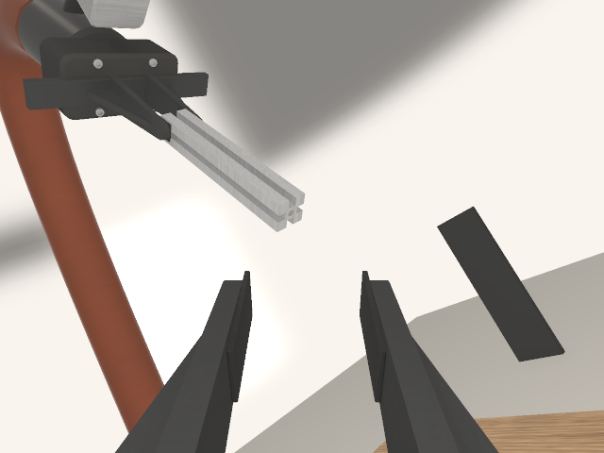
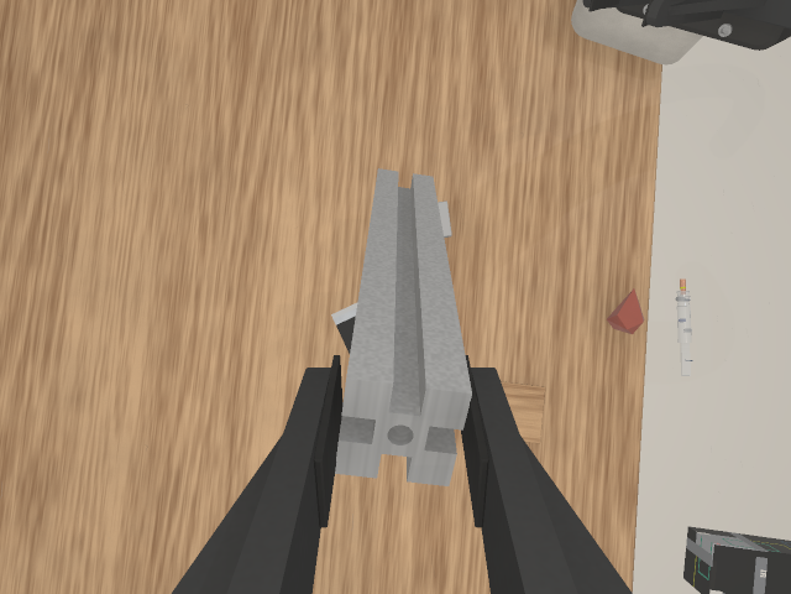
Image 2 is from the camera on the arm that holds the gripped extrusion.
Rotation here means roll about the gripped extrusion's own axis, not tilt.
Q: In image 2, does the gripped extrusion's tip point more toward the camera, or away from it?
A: away
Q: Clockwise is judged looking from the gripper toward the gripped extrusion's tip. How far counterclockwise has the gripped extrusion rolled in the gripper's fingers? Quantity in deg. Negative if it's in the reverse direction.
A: -8
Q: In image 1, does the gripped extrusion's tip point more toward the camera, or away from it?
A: toward
